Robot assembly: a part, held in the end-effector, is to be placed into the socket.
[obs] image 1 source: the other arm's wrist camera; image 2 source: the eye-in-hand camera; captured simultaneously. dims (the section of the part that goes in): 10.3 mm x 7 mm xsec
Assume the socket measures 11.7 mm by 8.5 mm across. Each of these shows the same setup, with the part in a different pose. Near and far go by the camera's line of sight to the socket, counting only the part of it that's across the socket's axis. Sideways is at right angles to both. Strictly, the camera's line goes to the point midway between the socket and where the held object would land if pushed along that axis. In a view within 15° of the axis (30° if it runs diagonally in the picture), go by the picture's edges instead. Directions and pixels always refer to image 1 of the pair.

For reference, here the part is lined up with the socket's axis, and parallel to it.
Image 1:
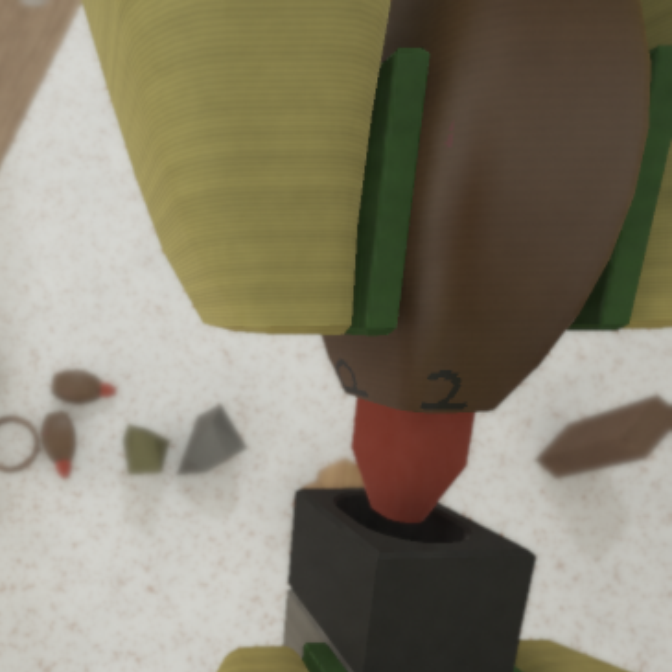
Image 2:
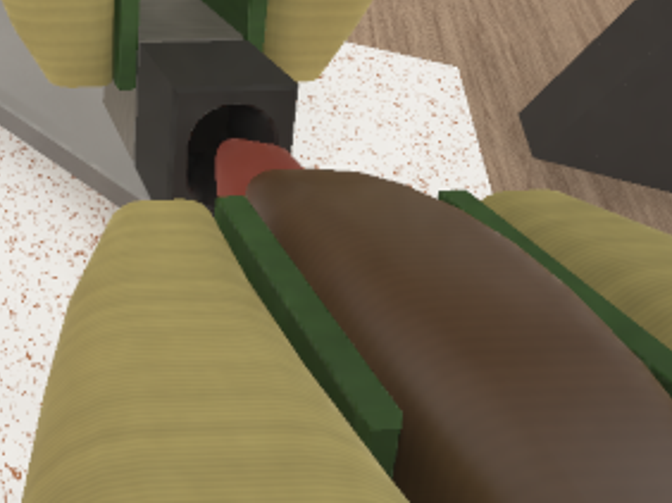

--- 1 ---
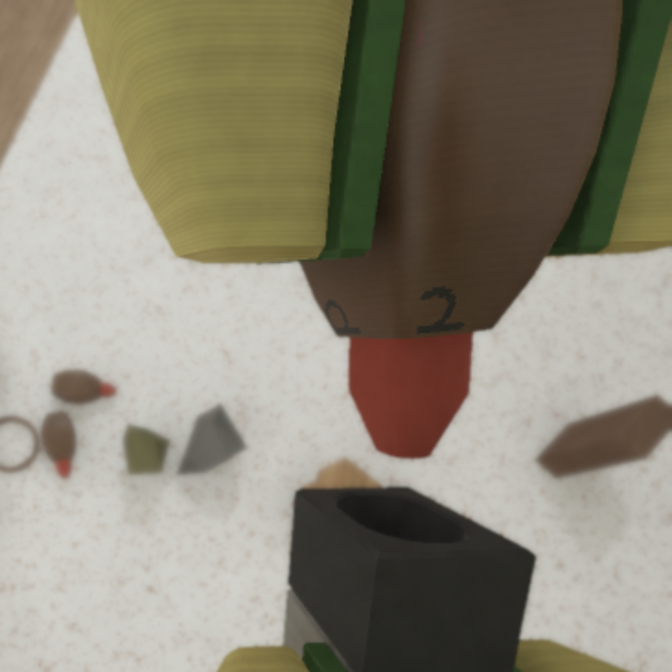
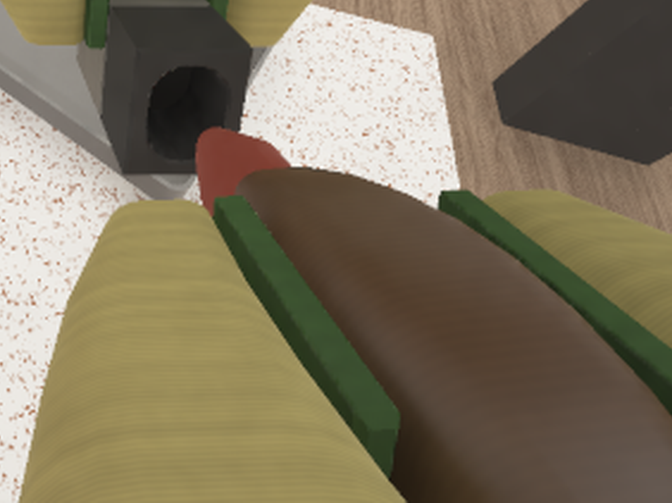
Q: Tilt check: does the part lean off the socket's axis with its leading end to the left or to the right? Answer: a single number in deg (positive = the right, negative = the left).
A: 5

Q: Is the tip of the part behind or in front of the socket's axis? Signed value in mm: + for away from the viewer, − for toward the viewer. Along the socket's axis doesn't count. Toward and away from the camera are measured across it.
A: -0.3

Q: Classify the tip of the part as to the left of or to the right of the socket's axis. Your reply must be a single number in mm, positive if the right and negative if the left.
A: -0.2
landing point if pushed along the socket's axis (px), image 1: [393, 514]

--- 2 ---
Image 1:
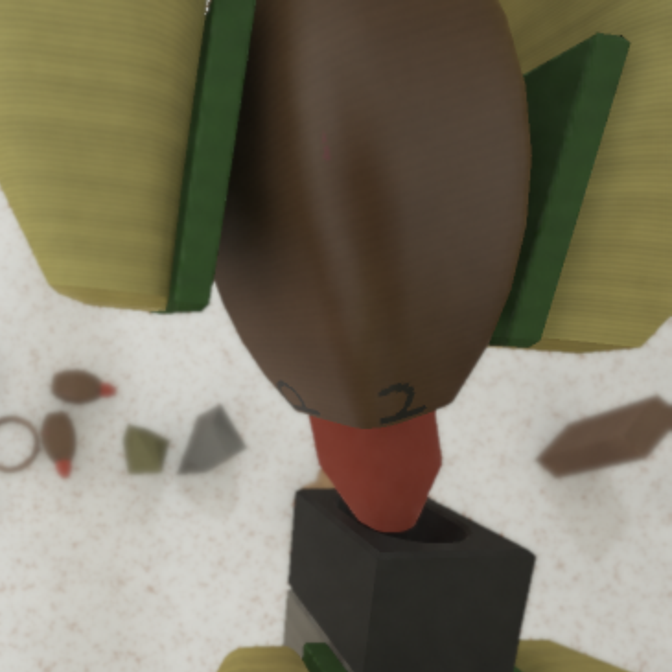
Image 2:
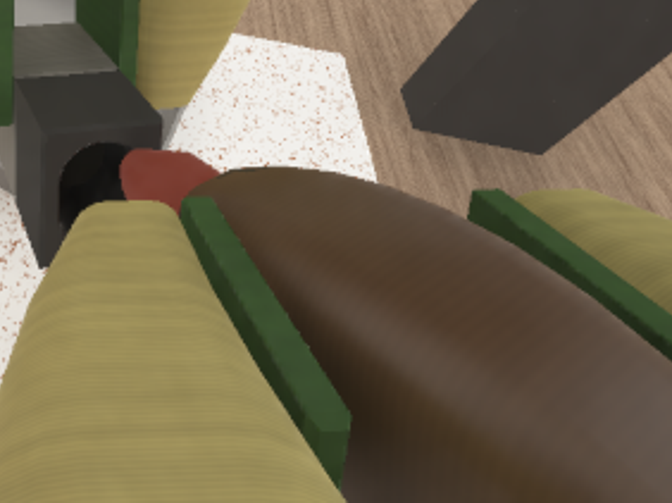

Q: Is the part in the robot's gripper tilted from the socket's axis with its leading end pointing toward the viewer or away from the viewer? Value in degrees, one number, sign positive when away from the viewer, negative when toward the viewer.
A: 9

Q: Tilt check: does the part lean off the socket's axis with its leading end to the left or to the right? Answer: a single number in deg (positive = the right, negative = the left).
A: 13

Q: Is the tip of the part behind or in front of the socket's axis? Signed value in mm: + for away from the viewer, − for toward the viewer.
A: -4.2

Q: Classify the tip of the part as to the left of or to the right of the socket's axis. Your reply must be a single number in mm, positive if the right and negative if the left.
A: -0.8
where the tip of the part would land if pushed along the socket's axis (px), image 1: [384, 528]

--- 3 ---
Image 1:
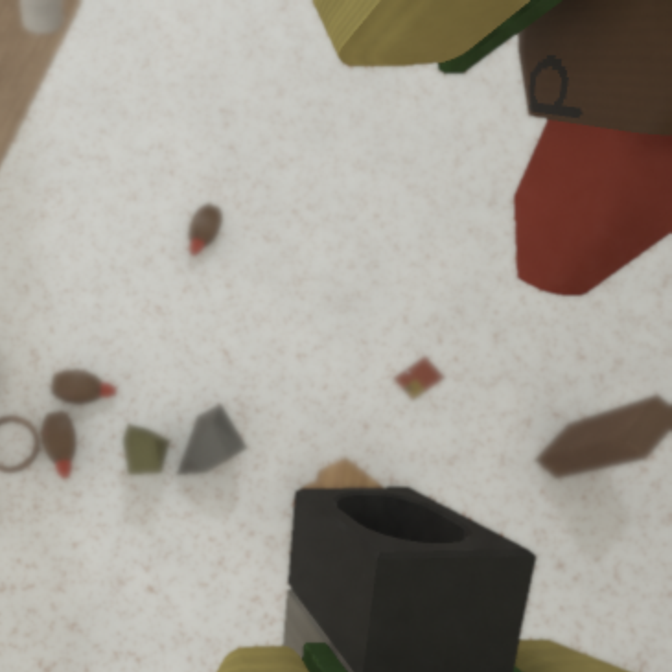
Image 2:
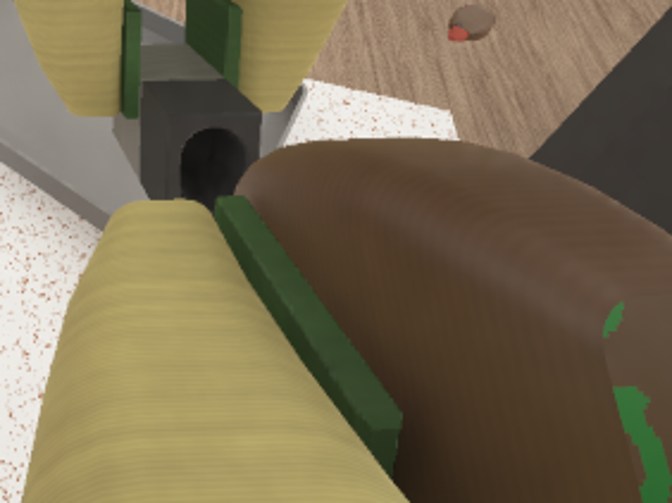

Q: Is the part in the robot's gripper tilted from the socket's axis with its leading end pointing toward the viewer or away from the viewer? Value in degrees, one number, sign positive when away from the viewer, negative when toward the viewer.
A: 21

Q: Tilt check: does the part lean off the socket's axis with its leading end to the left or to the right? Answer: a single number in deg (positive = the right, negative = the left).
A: -14

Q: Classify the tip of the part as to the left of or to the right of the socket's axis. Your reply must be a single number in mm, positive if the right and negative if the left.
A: 7.7
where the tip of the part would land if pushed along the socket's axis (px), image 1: [504, 529]

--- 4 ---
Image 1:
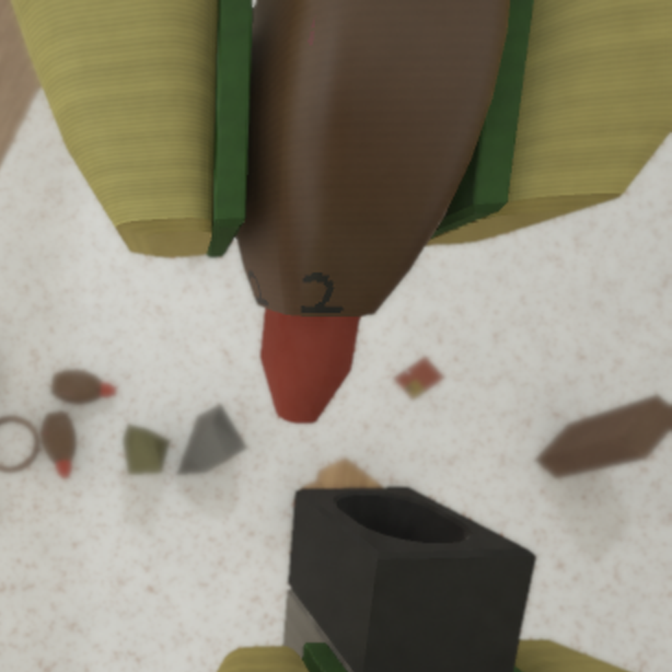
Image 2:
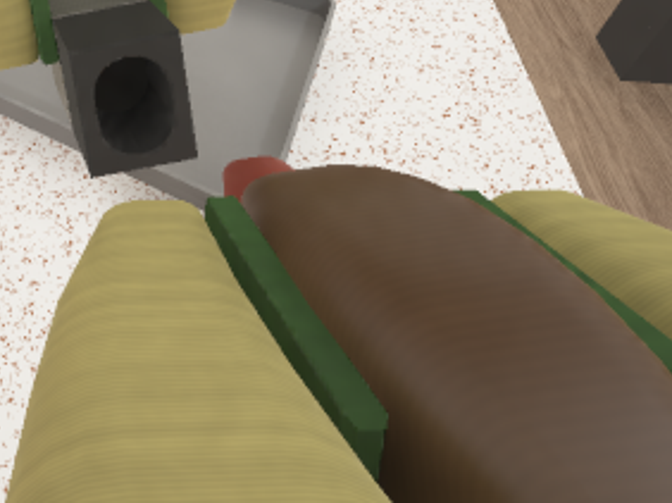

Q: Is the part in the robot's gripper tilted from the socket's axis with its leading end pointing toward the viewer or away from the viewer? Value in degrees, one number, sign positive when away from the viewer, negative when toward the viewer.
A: 5

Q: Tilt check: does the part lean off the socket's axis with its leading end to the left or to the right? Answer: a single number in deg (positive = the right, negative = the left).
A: -3

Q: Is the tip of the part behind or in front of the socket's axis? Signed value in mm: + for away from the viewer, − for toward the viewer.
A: 1.6

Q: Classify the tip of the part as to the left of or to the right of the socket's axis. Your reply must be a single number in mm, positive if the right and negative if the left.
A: -9.3
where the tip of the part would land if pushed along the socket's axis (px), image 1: [289, 493]
